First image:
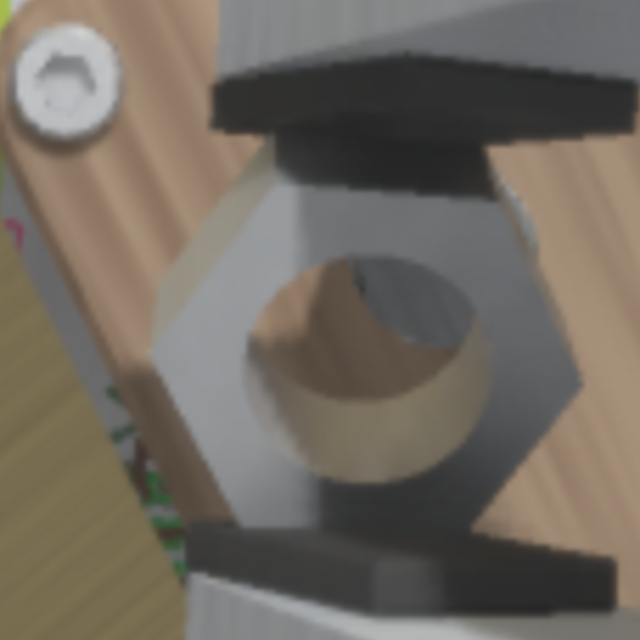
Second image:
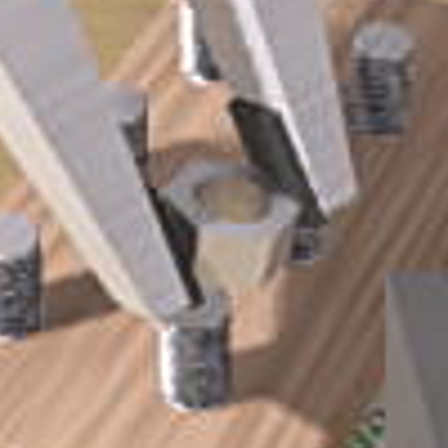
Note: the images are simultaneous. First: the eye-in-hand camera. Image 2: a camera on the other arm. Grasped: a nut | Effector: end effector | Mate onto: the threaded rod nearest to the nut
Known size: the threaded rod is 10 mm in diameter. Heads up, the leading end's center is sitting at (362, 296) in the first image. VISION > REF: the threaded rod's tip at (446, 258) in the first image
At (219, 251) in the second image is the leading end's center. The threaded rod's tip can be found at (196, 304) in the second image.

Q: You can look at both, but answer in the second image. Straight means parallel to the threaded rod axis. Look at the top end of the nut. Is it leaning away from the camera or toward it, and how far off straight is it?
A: Away from the camera, 8 degrees
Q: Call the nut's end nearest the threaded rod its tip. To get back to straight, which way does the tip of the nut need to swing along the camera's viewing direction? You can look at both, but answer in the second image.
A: Away from the camera
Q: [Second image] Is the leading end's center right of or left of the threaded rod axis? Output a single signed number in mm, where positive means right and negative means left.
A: 2.9
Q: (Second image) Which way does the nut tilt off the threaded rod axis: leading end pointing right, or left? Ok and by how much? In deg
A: 10° left
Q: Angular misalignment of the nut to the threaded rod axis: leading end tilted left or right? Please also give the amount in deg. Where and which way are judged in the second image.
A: 10° left
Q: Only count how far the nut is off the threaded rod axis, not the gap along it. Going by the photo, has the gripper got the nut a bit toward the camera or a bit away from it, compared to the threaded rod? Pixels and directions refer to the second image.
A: A bit toward the camera, 3.8 mm.
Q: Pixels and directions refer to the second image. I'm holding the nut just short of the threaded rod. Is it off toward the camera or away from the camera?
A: It's off toward the camera.
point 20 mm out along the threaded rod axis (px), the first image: (479, 323)
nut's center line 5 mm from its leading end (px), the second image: (227, 221)
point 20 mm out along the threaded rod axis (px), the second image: (198, 195)
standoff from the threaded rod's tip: 13.7 mm
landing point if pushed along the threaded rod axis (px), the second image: (217, 325)
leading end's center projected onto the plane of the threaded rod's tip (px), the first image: (353, 255)
